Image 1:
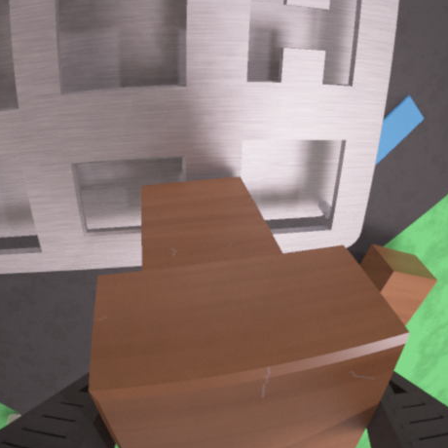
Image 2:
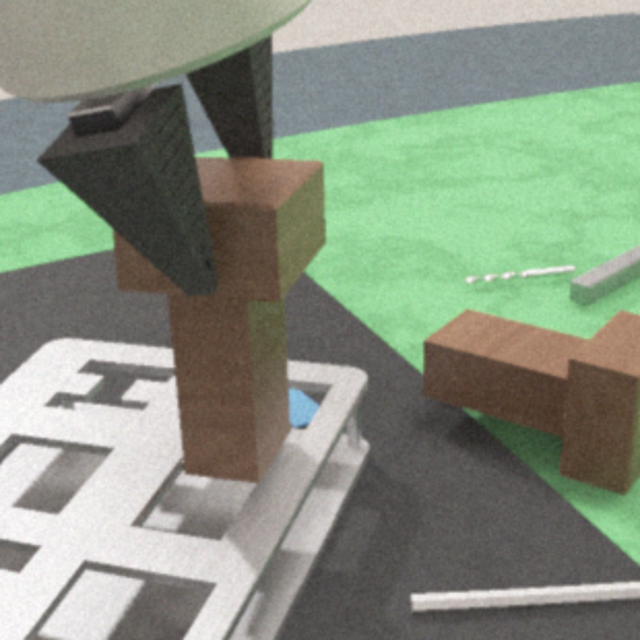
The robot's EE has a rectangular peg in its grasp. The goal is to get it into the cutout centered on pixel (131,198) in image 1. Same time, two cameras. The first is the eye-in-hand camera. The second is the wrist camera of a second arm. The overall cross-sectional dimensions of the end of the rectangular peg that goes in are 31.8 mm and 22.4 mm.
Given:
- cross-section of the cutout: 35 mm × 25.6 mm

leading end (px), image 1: (193, 211)
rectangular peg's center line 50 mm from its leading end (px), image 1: (220, 318)
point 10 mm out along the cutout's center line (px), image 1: (129, 212)
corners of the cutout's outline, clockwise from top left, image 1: (74, 165), (182, 158), (184, 227), (86, 234)
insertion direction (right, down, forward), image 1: [-0.20, -0.51, 0.84]
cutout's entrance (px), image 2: (200, 496)
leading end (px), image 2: (239, 452)
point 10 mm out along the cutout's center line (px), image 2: (196, 467)
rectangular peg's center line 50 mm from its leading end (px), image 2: (228, 293)
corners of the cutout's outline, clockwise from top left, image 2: (182, 459), (262, 470), (219, 538), (133, 524)
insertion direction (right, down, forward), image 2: [0.04, 0.87, 0.49]
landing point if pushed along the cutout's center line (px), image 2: (240, 461)
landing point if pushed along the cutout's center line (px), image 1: (192, 206)
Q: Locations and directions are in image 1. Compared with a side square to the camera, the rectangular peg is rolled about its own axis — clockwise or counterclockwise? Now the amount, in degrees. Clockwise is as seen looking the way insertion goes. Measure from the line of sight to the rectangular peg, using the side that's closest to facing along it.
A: clockwise, 9°
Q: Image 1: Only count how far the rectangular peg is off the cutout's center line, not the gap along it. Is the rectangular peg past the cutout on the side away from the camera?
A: Yes
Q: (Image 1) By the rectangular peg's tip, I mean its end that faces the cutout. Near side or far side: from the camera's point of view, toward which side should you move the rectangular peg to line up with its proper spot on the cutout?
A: Near side
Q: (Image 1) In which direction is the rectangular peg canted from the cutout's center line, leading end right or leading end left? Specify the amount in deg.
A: left, 2°
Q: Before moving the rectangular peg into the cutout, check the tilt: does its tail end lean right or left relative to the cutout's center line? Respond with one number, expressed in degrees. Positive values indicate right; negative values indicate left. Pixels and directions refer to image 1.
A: 2
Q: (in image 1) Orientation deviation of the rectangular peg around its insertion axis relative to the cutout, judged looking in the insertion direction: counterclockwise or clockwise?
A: counterclockwise
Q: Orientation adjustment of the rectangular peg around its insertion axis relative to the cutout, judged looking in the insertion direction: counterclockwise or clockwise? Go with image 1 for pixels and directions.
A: clockwise
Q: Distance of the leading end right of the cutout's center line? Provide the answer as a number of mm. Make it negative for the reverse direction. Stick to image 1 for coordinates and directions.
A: 20.5
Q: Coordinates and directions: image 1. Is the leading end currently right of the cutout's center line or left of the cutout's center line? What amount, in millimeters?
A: right, 20.5 mm
